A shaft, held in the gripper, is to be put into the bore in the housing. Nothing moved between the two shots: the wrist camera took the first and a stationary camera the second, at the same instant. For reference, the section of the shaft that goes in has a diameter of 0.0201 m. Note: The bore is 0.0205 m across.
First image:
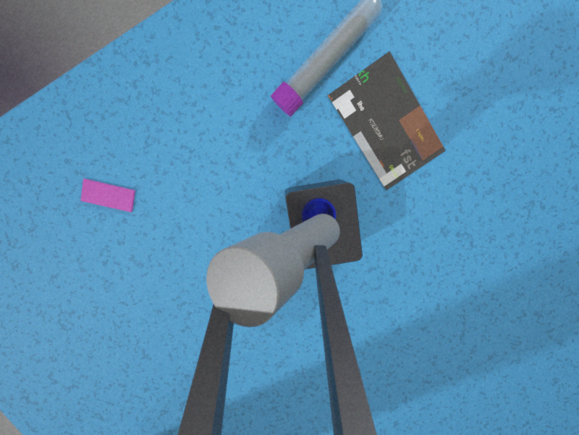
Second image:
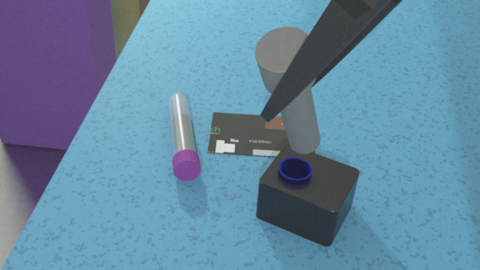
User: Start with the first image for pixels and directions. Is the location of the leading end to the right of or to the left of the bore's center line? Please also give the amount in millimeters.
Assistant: 0.1 mm left
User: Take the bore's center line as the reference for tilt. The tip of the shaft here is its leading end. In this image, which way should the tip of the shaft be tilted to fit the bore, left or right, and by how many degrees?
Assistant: Left, 25.6 degrees
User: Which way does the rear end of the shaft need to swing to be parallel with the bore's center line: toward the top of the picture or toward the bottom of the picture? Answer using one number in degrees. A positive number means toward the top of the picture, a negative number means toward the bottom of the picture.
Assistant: 0.2
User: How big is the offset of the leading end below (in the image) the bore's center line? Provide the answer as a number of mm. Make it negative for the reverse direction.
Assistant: 4.0
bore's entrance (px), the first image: [319, 215]
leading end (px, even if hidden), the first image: [324, 230]
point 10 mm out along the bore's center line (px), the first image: [321, 218]
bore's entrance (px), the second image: [295, 168]
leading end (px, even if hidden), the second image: [305, 141]
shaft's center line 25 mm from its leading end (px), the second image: [300, 120]
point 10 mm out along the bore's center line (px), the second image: [297, 157]
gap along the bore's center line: 26.0 mm
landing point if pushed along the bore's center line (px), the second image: [300, 171]
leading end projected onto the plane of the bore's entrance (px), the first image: [318, 221]
